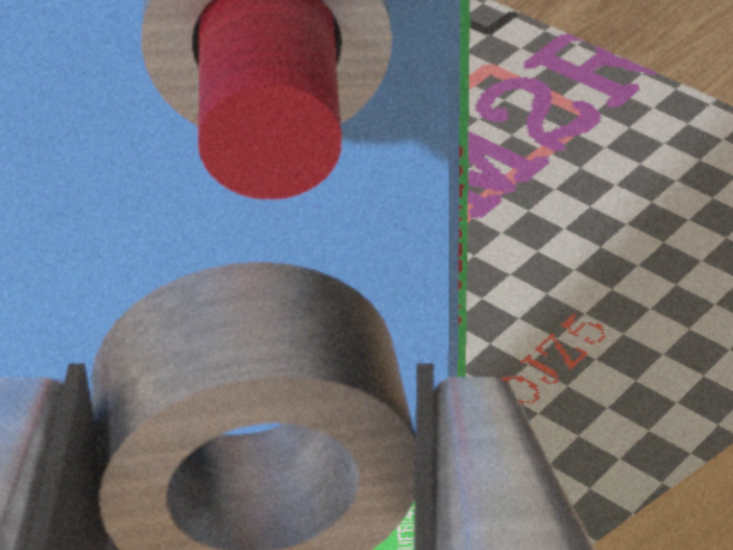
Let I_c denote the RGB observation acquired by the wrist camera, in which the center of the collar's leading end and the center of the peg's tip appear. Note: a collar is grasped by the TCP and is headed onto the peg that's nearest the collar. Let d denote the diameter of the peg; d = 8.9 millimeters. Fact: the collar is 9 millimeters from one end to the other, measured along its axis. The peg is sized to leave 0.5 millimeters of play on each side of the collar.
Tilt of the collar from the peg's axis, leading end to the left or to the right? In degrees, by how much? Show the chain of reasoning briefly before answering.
Leading end at (244, 371)
10 mm back along its center line: (266, 511)
If it were straight, that would be at (245, 510)
The difference has a component of 20.5 px to the right
At about 19.92 px/mm, that's 20.5 / 19.92 = 1.0 mm
Its tail end leans asin(1.0 / 10) = 6° that way, so its leading end points to the left
Answer: Left, 6°

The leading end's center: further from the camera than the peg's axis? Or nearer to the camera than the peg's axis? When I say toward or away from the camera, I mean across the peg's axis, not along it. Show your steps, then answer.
Leading end at (244, 371), peg at (270, 144)
Gap along the axis ≈ 19.3 mm
Pushed straight on, it lands at (241, 153)
Its miss has a component of 9.2 px further from the camera
Scale that way ≈ 12.93 px/mm
Offset = 9.2 / 12.93 = 0.7 mm
Answer: Further

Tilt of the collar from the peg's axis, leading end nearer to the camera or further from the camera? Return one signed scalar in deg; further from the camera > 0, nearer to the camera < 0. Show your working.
If it were straight, the collar would be seen about 44° from end-on
It's seen about 45° from end-on
Its tail end leans 45 - 44 = 1° further from the camera, so its leading end points nearer to the camera
Answer: -1
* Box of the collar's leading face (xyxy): [90, 258, 392, 473]
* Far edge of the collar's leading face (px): (247, 472)
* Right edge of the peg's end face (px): (341, 143)
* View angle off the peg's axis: 37°
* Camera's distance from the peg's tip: 11.6 cm
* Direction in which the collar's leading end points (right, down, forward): [-0.19, -0.69, 0.70]
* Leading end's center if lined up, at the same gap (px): (276, 361)
